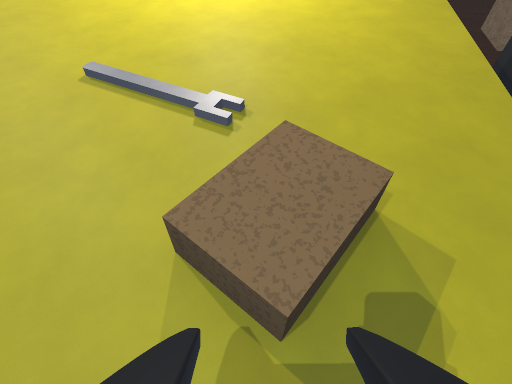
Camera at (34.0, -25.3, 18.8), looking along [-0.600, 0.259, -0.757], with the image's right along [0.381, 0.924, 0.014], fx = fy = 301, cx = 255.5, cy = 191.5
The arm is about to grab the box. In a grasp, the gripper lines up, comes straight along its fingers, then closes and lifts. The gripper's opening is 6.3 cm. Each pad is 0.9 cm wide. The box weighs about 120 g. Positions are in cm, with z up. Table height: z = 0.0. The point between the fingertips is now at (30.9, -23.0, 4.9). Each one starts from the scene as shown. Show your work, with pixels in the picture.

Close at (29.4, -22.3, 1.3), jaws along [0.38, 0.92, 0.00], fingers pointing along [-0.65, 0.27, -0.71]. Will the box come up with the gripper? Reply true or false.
Open fingertips: (213, 324) and (326, 324)
Their height above the table: 1.3 cm
Way in: clear.
The fingers overlap it by 1.2 cm from their tips.
They meet a corner or a slope.
That's too steep for friction to hold.
Answer: false

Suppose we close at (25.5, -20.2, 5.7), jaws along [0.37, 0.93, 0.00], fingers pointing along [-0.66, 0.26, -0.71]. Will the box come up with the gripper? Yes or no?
Open fingertips: (221, 212) and (337, 212)
Their height above the table: 5.7 cm
Way in: clear.
Between the pads: nothing. They close 1.7 cm short of it.
Answer: No

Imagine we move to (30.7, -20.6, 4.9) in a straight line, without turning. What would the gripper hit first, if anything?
Path of the gripper's tip: (273, 336) to (319, 312)
Height above the table: 4.9 cm to 4.9 cm
Nothing is in the way.
Answer: Nothing

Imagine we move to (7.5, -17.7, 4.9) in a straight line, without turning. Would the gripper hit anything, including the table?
Path of the gripper's tip: (273, 336) to (221, 68)
Height above the table: 4.9 cm to 4.9 cm
Nothing is in the way.
Answer: No
